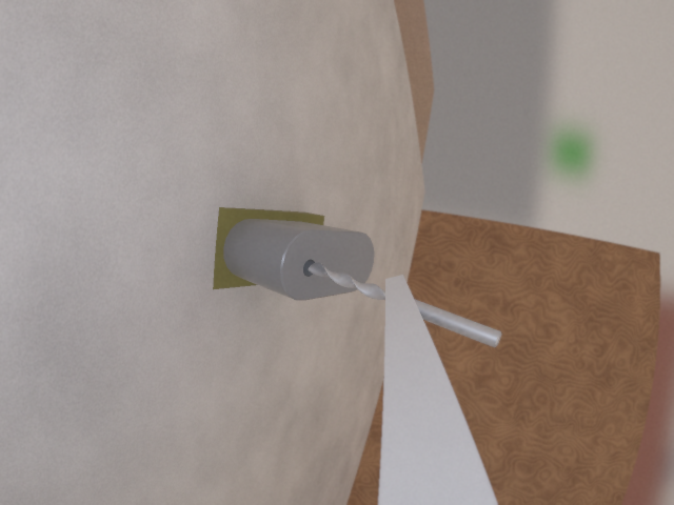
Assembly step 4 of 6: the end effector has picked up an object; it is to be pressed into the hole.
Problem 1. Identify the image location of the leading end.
[312, 266]

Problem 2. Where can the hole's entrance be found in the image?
[309, 268]

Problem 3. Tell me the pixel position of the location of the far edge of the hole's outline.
[315, 269]

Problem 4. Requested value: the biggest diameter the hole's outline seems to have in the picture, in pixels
18 px

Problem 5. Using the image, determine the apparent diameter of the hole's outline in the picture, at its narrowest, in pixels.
12 px

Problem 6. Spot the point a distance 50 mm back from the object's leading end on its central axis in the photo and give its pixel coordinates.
[488, 336]

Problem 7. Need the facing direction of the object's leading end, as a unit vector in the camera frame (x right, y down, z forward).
[-0.76, -0.27, 0.59]

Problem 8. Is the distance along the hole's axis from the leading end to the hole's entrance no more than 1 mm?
Yes

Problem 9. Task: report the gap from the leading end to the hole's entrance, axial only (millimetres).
0.2 mm

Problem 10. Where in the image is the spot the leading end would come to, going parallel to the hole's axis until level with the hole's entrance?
[311, 266]

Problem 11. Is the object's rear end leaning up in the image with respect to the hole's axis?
No

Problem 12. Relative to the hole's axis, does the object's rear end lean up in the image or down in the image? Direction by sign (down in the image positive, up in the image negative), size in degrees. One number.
5

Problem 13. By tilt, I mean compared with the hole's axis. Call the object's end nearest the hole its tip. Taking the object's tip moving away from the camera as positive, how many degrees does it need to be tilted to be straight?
3°

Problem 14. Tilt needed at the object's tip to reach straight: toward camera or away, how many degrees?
Away, 3°

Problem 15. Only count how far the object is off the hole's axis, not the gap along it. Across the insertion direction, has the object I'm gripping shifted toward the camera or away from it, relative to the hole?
It has shifted away from the camera.
